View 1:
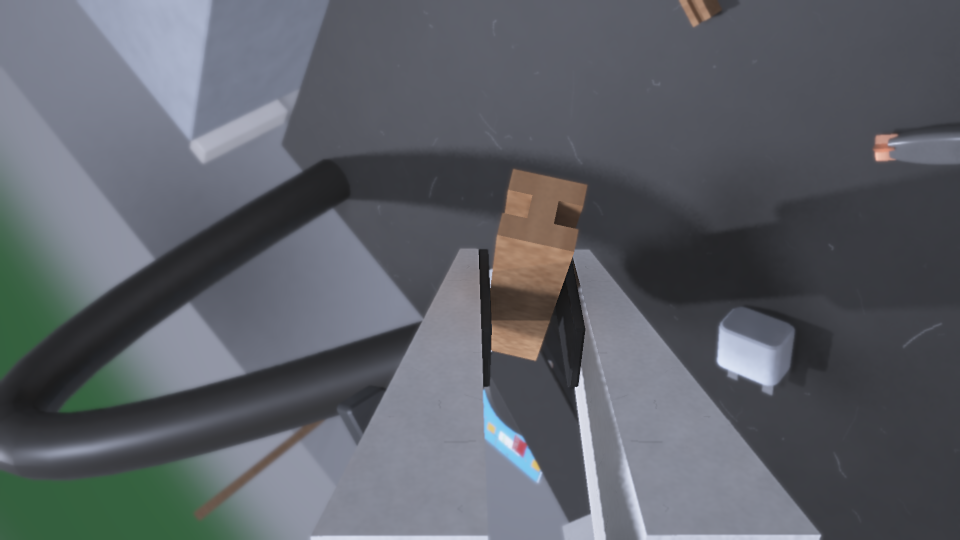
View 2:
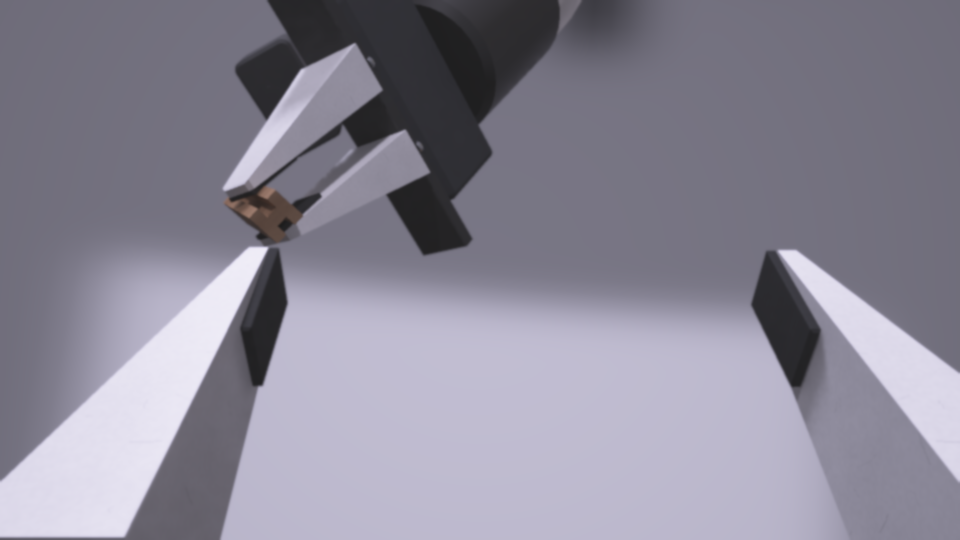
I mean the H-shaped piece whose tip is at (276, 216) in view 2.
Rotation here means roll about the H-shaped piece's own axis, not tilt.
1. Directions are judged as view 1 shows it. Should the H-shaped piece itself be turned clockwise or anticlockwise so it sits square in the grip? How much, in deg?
13° anticlockwise
